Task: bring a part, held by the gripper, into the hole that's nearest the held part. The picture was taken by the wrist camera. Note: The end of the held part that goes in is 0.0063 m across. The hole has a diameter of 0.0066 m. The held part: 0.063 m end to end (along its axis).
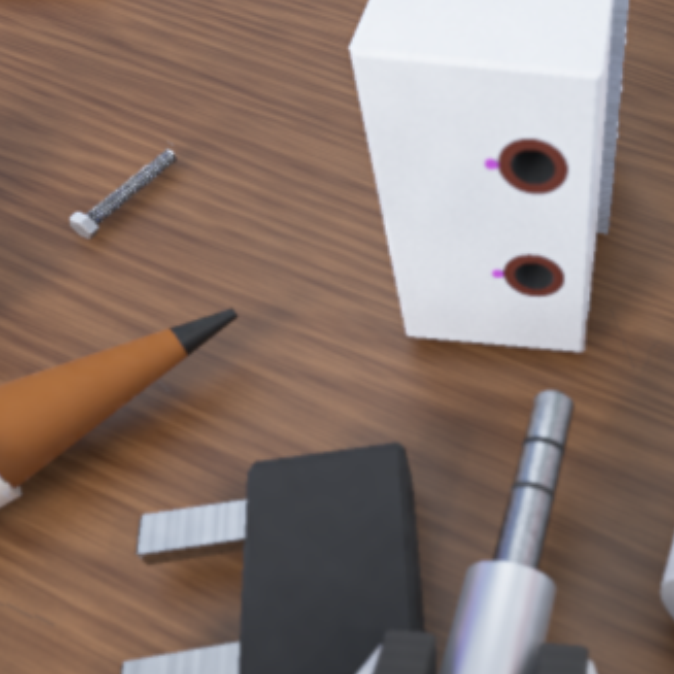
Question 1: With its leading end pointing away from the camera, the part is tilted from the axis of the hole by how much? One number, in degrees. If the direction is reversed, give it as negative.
-1

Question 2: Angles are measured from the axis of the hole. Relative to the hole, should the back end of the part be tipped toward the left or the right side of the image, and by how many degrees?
Toward the right side, 5 degrees

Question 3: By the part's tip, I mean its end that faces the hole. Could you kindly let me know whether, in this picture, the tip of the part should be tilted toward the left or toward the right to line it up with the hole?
The tip should be tilted toward the left.

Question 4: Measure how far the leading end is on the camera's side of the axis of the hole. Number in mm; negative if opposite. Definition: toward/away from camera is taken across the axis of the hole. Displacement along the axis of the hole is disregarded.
-2.5

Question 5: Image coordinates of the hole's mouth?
[534, 276]

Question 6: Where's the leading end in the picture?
[555, 398]

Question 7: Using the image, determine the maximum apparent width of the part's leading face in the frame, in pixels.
29

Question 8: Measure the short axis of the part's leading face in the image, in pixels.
16

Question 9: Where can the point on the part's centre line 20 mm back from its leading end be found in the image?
[527, 514]

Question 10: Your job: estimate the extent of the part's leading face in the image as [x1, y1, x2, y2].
[541, 390, 569, 406]

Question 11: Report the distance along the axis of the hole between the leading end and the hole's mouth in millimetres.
22.2 mm

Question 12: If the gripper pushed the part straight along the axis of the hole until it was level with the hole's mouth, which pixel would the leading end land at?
[568, 291]

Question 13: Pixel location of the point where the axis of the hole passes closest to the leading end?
[516, 383]

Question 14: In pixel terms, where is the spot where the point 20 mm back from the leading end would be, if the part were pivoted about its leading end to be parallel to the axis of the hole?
[540, 515]
